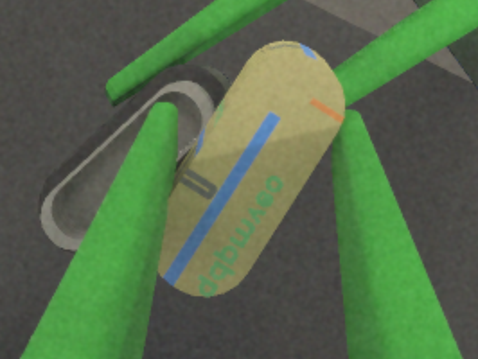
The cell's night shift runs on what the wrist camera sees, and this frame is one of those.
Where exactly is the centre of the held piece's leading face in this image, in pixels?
(247, 149)
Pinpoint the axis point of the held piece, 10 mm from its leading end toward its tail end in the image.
(247, 165)
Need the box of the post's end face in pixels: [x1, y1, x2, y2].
[41, 82, 211, 249]
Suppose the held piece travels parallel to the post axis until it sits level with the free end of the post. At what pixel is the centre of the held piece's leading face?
(247, 146)
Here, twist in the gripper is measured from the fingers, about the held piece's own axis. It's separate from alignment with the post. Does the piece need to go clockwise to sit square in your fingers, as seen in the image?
No
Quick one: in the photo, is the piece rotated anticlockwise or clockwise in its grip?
It's rotated clockwise in its grip.
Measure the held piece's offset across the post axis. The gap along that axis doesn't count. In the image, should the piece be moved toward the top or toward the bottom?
Bottom
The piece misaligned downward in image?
No
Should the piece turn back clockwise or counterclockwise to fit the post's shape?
clockwise
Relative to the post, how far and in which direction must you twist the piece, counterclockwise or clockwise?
Twist it 14° clockwise.
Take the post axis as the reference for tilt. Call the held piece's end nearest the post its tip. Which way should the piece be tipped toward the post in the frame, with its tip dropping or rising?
dropping
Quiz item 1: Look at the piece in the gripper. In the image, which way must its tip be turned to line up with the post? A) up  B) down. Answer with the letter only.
B
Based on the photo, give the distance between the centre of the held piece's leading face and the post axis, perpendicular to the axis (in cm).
2.64 cm
